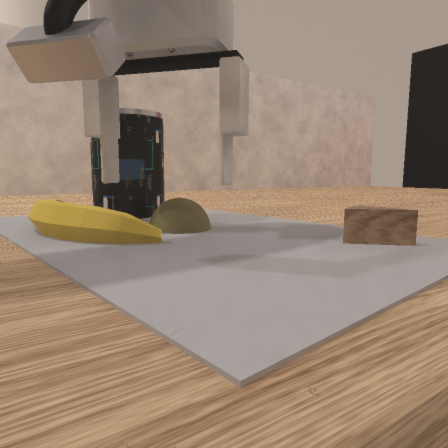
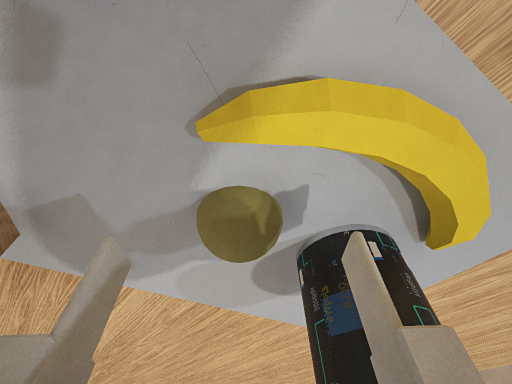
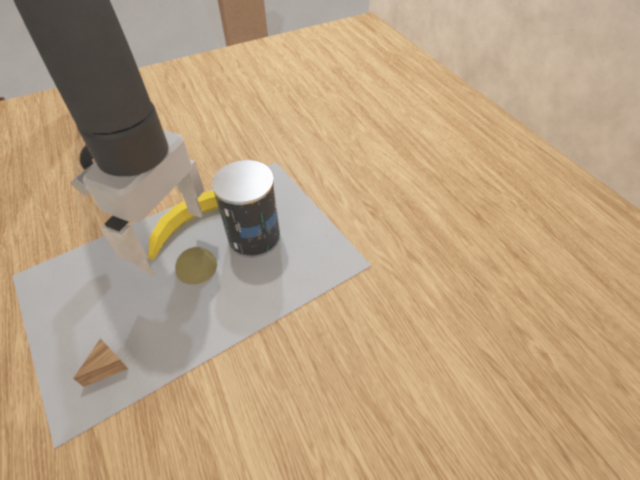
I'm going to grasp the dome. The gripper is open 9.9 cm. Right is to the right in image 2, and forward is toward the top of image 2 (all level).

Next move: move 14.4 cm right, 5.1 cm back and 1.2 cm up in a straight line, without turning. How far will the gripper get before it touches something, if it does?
About 10.4 cm
